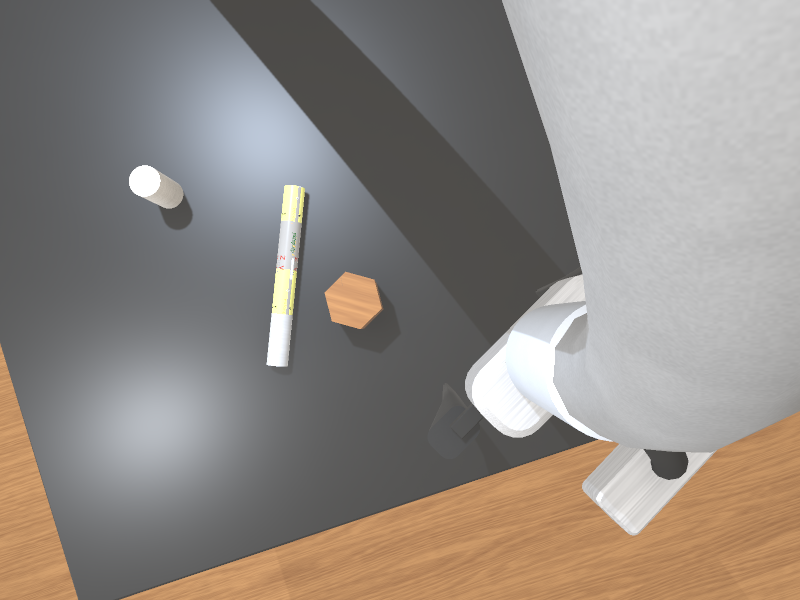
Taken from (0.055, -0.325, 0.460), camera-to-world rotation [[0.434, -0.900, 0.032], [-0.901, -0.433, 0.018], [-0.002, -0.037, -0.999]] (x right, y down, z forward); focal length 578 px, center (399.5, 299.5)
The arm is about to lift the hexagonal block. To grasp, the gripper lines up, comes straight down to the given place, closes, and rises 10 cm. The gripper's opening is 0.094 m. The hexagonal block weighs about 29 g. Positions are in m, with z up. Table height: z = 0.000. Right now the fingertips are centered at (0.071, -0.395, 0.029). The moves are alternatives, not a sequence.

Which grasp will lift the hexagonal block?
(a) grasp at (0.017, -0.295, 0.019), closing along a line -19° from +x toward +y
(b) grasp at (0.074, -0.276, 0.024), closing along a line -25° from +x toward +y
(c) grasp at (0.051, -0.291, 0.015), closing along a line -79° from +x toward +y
(c)

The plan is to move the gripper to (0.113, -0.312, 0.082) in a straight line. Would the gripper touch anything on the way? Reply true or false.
false

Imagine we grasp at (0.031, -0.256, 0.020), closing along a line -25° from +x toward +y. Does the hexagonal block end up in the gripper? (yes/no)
no

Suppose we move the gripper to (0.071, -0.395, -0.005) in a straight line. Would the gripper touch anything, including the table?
Yes.

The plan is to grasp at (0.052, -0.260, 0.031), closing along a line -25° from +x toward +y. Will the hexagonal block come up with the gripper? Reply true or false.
false
